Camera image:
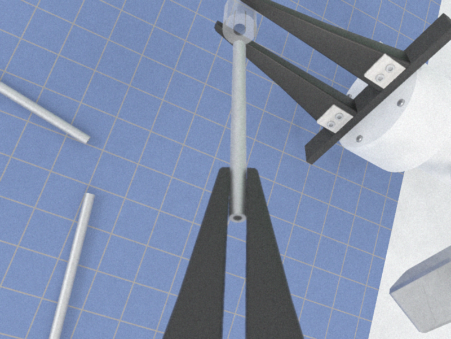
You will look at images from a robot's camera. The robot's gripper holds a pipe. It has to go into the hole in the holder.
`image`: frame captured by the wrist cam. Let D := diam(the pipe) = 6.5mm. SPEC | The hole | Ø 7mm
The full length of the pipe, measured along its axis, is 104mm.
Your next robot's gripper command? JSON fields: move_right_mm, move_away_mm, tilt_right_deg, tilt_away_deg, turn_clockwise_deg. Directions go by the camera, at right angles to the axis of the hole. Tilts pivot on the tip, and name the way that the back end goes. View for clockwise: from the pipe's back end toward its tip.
{"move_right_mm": -0.1, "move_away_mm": 1.4, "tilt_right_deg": -1, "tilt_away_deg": -5, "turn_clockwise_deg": 0}
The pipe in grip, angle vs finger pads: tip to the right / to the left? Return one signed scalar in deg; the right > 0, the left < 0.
-1
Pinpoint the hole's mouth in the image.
(239, 29)
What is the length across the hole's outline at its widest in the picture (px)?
13
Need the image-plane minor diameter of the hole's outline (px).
12
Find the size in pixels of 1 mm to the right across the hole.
1.8
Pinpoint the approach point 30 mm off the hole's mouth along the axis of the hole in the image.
(238, 59)
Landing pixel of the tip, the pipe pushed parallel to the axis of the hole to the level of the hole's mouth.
(239, 27)
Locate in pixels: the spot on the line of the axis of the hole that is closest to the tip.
(238, 48)
